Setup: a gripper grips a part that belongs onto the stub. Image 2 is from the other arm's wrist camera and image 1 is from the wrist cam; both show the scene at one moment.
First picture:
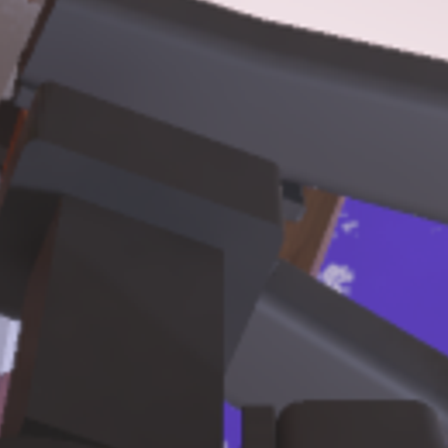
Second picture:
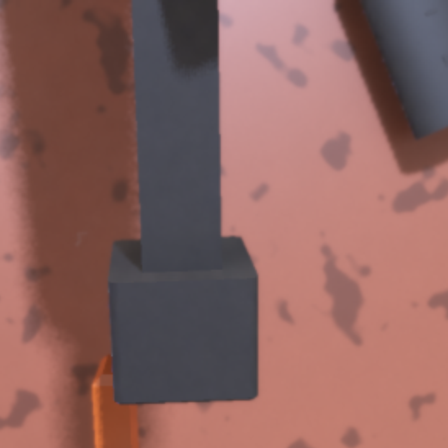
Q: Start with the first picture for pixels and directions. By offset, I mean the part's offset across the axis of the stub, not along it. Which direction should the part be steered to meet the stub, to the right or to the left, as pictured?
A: It should be steered to the left.
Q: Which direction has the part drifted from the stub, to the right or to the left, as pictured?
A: It has drifted to the right.
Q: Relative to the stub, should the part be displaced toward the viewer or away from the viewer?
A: Away from the viewer
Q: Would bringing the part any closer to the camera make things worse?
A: Yes
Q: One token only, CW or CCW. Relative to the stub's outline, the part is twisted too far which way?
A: CCW
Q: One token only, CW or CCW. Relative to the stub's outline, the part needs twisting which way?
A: CW
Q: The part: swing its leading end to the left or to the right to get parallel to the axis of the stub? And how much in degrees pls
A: right, 1 deg
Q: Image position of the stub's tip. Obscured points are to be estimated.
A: x=44, y=258
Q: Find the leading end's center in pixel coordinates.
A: x=131, y=199
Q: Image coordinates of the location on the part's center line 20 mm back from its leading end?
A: x=120, y=318
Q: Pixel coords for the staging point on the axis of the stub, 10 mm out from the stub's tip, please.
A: x=31, y=316
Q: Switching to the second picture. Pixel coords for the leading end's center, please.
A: x=183, y=370
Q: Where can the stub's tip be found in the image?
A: x=113, y=363
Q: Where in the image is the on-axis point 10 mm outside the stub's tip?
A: x=109, y=271
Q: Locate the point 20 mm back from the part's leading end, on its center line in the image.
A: x=177, y=173
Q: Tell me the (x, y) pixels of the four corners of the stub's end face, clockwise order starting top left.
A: x=108, y=353, x=125, y=353, x=119, y=374, x=101, y=374
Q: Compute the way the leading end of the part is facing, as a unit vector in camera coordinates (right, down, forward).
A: [0.03, 0.94, 0.34]
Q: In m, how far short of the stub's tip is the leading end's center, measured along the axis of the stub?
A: 0.0003 m
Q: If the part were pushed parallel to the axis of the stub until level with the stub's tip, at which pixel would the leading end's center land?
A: x=183, y=374
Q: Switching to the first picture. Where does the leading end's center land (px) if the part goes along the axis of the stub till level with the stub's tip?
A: x=131, y=197
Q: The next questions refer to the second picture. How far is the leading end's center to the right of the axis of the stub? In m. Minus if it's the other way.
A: 0.0072
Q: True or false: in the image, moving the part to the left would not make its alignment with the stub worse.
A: True
